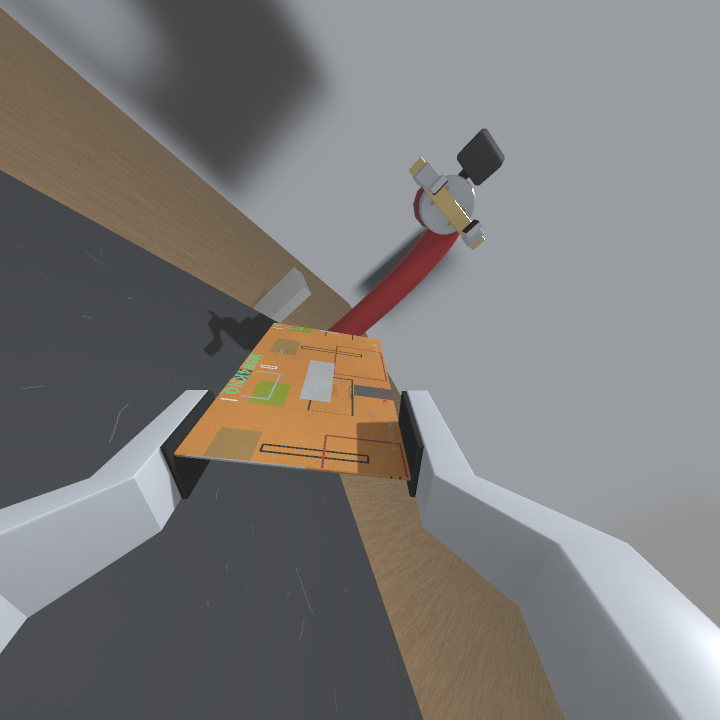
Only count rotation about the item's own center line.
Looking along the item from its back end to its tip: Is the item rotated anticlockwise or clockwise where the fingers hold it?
Clockwise

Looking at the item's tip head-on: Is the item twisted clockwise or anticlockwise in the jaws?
Anticlockwise

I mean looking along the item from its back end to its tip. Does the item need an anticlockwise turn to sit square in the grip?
Yes

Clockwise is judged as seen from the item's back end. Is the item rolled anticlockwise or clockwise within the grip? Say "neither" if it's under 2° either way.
Clockwise
